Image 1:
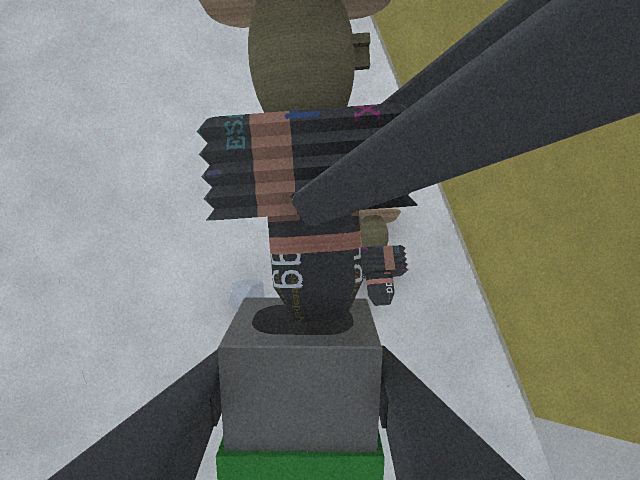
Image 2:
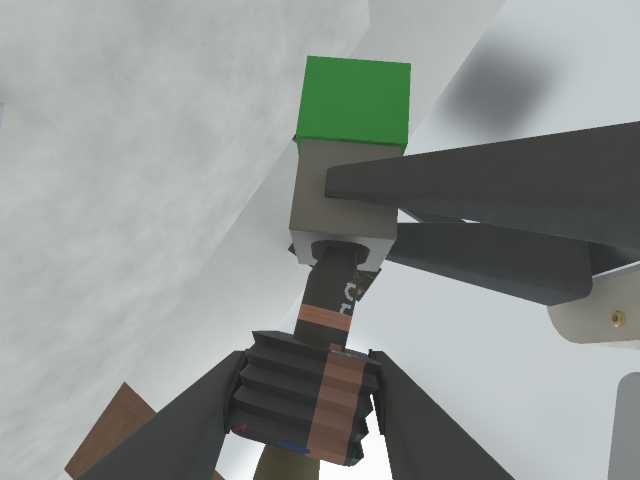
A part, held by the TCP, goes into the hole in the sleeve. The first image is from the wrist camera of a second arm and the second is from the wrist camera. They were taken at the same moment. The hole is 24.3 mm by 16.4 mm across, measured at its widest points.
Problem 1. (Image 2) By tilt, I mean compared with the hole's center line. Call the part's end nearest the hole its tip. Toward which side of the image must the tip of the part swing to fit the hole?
Left

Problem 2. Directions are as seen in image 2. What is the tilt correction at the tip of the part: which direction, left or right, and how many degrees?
Left, 8°

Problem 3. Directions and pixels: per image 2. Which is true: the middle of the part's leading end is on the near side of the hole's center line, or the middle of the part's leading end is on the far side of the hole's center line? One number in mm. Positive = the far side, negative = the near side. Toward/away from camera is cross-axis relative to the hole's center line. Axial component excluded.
-4.2

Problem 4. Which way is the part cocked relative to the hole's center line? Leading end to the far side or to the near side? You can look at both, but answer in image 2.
near side
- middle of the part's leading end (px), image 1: (320, 315)
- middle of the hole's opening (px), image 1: (303, 318)
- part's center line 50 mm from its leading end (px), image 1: (305, 103)
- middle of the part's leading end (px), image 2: (340, 253)
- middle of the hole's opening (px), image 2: (339, 253)
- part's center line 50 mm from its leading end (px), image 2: (294, 445)
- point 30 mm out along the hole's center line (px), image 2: (329, 362)
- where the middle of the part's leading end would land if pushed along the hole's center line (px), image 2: (341, 249)
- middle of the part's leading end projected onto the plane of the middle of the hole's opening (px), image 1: (320, 319)

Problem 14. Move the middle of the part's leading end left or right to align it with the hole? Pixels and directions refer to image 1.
left
